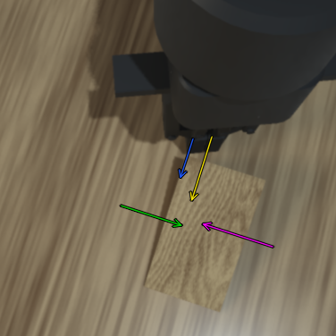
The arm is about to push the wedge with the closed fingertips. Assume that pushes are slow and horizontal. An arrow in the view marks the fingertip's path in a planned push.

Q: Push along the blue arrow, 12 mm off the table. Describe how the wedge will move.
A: It slides, and turns counterclockwise by about 15° (seen from above).

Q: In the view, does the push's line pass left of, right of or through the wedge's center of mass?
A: Left of it

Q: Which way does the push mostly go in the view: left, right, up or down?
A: down

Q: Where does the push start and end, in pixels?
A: From (193, 138) to (180, 177)
